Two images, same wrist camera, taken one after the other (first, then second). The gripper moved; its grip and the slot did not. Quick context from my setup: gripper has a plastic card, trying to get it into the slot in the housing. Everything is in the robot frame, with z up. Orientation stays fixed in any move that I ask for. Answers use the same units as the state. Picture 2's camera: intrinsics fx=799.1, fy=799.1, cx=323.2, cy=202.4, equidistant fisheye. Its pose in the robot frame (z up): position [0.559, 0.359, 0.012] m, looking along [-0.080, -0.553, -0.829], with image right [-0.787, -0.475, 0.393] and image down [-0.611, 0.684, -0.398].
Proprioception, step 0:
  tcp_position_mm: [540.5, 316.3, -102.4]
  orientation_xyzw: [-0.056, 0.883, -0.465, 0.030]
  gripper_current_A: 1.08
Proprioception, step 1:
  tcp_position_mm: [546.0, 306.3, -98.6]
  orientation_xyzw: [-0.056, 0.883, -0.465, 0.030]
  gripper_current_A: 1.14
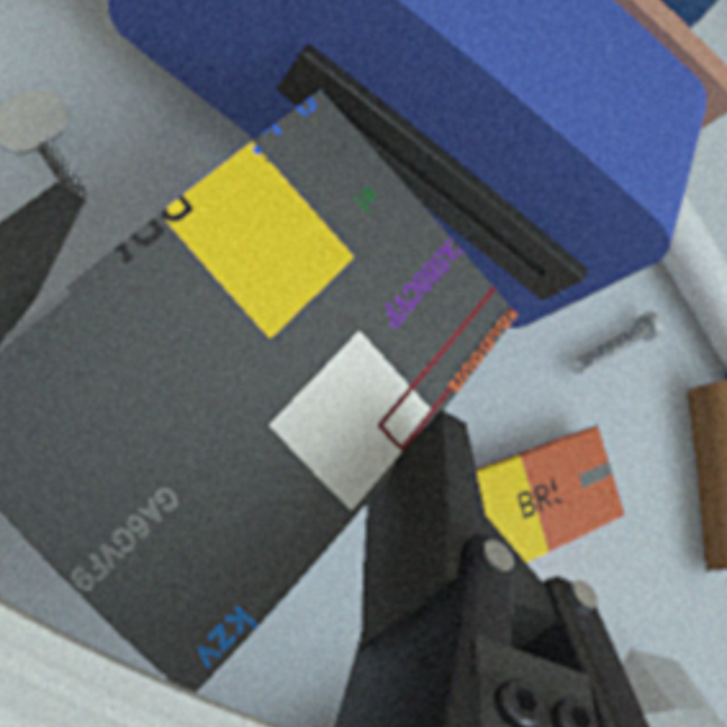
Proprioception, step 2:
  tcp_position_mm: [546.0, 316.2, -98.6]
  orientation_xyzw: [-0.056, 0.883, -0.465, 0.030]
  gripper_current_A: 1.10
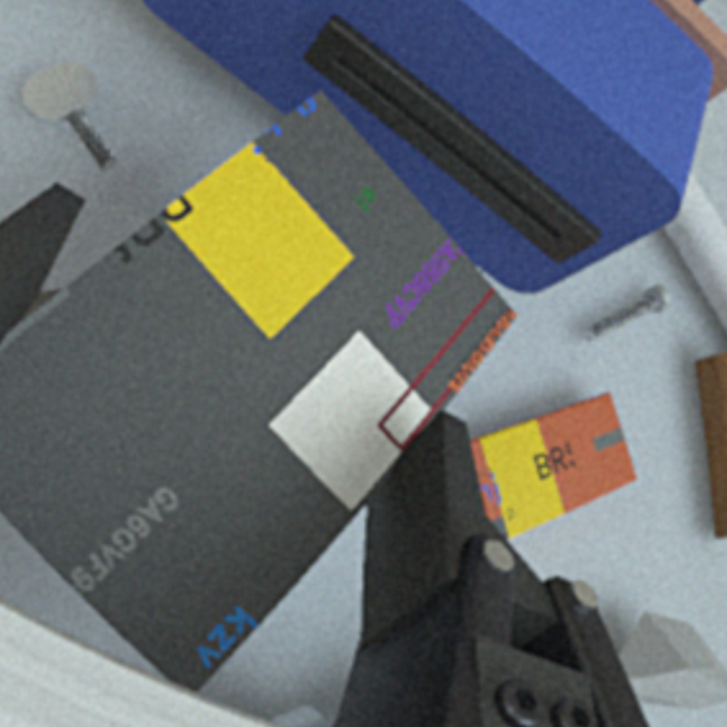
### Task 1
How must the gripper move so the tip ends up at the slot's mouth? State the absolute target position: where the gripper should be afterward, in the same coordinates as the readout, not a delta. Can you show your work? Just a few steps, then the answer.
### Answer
Now at [546.0, 316.2, -98.6]
Move by [0.0, -15.4, -0.4]
x: 546.0 + 0.0 = 546.0
y: 316.2 - 15.4 = 300.8
z: -98.6 - 0.4 = -99.0
=> [546.0, 300.8, -99.0]
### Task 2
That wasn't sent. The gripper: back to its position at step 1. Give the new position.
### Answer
[546.0, 306.3, -98.6]
